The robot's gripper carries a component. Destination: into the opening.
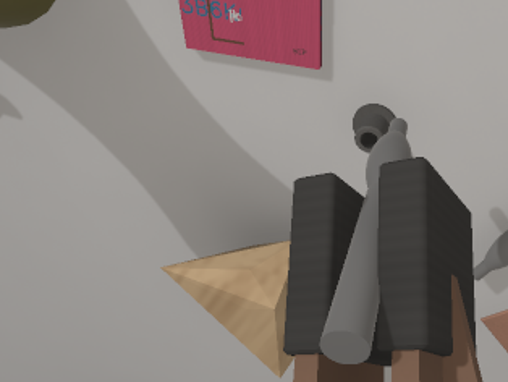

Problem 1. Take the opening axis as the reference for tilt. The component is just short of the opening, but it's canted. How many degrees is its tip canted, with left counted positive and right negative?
+2°

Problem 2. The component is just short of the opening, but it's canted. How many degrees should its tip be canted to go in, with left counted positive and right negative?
-2°

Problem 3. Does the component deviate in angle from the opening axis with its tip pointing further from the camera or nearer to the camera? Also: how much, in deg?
Further, 2 deg

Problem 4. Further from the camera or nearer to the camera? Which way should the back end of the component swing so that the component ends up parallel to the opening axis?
Further

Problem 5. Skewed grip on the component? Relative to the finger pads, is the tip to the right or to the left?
Left

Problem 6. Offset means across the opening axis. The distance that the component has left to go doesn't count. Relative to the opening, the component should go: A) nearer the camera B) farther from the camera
B

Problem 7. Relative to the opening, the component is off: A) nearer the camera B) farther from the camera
A
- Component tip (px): [398, 125]
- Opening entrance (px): [369, 140]
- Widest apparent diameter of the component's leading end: 18 px
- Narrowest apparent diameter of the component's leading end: 16 px
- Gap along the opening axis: 11.6 mm
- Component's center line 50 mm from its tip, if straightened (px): [340, 300]
